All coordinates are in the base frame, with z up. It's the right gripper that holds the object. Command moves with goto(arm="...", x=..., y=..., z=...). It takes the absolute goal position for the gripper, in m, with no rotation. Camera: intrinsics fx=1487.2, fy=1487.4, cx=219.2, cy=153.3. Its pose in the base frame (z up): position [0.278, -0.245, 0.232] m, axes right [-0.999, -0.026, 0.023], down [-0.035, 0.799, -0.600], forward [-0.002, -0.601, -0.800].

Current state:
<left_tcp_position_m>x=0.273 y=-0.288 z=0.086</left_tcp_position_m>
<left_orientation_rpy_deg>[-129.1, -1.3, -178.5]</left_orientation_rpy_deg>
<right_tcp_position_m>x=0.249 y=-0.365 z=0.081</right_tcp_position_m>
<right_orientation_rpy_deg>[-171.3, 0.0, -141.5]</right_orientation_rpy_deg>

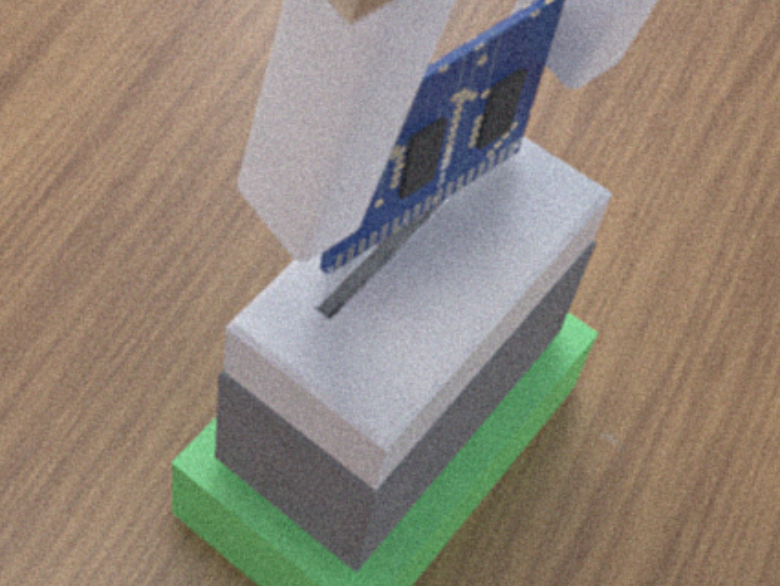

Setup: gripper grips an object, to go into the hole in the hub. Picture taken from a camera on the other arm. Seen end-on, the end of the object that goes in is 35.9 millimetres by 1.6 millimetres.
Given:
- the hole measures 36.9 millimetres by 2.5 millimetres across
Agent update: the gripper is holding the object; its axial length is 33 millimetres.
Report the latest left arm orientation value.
[-129.1, -1.3, -178.5]

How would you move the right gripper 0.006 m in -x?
goto(arm="right", x=0.243, y=-0.365, z=0.081)
